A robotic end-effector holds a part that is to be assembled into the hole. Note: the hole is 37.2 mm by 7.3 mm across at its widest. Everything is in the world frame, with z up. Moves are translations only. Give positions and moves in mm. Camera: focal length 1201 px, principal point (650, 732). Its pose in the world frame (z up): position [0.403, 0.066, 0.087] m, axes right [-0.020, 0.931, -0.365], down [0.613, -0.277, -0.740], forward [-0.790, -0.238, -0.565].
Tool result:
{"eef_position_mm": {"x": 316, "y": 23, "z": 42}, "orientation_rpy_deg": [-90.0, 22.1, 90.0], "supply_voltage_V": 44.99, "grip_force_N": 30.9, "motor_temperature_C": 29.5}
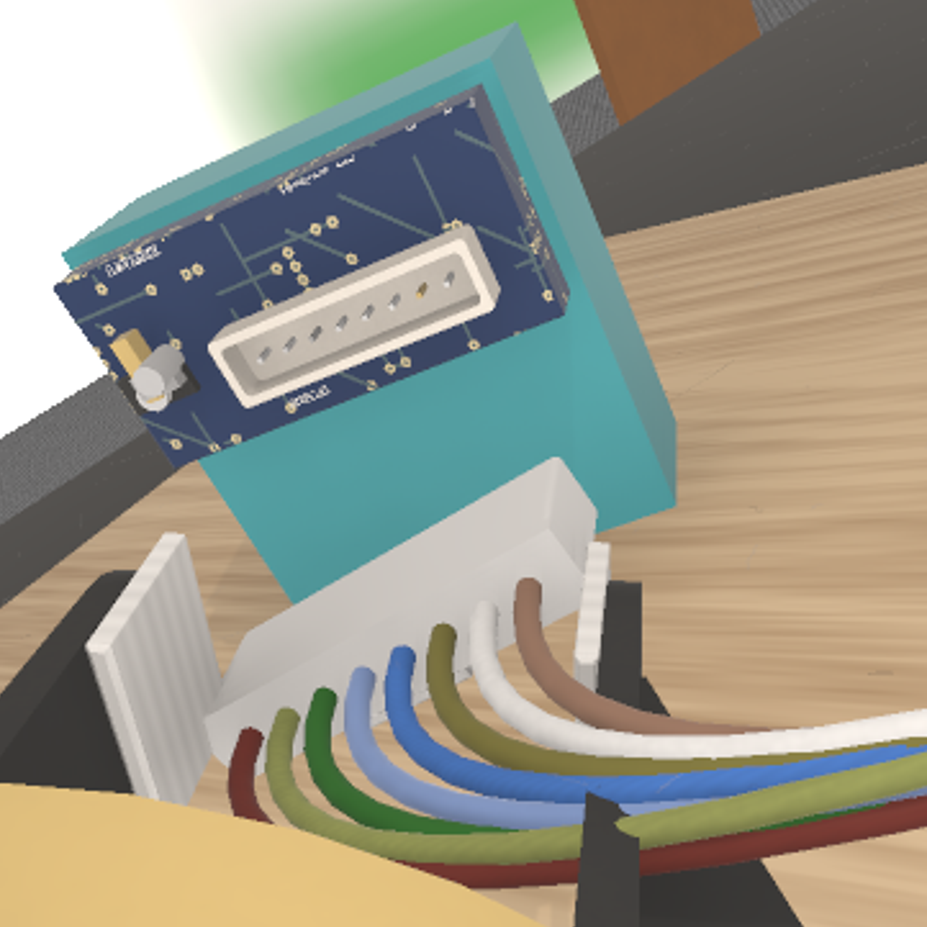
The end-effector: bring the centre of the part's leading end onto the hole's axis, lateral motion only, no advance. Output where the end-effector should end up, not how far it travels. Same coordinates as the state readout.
{"x": 316, "y": 4, "z": 50}
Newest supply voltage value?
44.99 V
